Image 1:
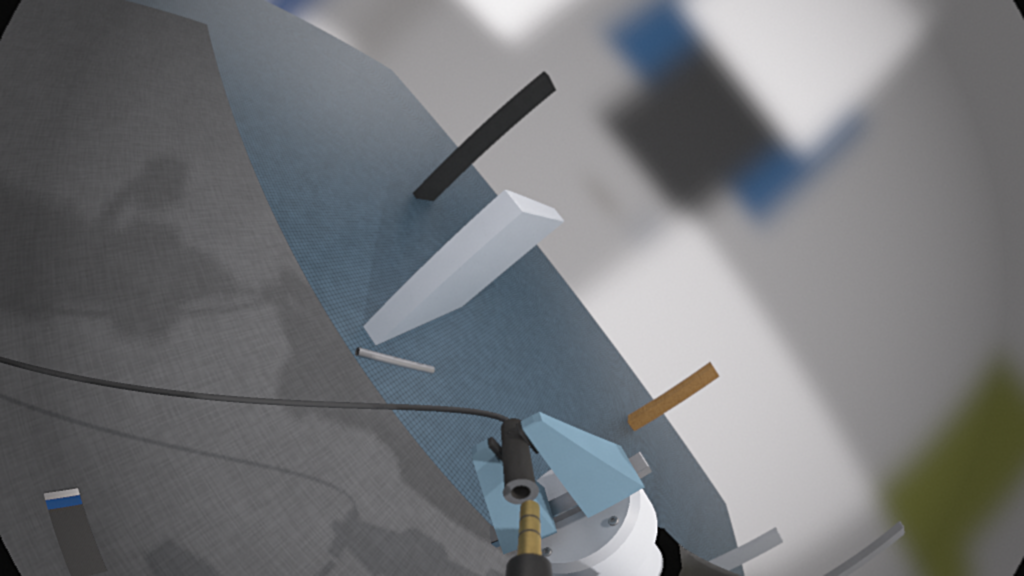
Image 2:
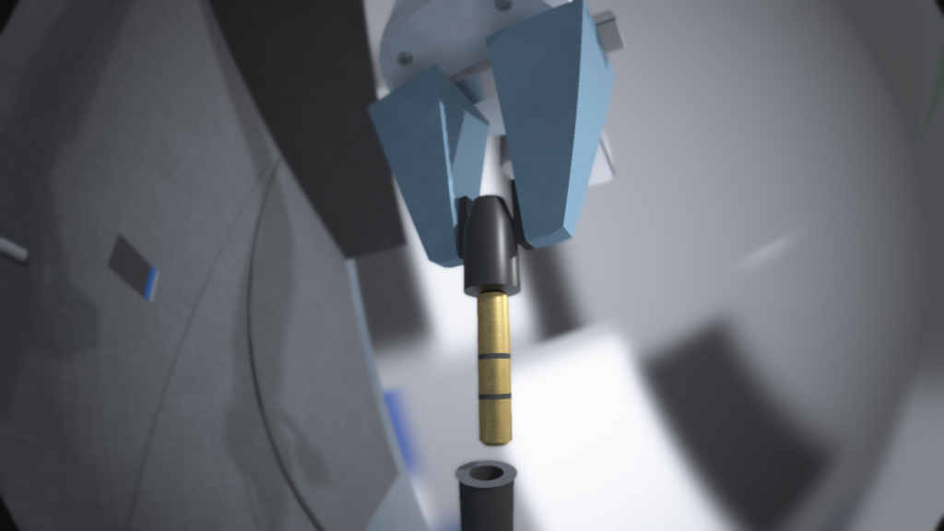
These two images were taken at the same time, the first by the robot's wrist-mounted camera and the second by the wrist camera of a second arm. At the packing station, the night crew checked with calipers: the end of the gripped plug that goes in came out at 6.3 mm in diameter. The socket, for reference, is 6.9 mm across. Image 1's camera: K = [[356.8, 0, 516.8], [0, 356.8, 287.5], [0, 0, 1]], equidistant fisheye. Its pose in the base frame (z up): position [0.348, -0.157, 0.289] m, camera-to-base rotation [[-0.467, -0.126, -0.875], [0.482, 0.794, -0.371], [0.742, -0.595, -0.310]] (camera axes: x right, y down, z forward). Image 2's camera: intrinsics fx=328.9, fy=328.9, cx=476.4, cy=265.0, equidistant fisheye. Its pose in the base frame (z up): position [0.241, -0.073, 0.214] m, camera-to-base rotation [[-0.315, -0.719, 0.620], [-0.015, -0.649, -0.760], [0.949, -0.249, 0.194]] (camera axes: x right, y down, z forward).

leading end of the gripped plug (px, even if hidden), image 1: [529, 506]
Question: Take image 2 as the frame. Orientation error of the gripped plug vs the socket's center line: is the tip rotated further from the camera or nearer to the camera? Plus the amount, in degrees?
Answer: 12° nearer
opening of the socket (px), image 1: [520, 492]
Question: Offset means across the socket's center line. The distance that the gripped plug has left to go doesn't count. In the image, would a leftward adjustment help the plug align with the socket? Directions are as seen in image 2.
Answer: Yes
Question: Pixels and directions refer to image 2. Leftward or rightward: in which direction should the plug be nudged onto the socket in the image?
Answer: Leftward
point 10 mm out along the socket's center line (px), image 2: [485, 428]
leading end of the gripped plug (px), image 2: [495, 444]
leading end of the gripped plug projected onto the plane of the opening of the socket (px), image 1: [527, 492]
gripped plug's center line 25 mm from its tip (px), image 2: [493, 316]
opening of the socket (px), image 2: [486, 472]
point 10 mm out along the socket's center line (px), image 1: [523, 512]
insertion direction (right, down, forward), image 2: [0.02, 0.99, -0.14]
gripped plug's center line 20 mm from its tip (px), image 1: [529, 544]
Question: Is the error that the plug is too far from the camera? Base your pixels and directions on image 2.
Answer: No
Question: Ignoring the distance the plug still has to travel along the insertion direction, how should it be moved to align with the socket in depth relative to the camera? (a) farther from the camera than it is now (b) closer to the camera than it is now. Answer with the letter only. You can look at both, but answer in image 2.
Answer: a
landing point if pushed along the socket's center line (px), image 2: [496, 475]
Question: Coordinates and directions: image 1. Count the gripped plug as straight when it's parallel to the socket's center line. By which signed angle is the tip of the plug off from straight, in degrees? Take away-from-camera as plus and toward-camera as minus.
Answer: +11°
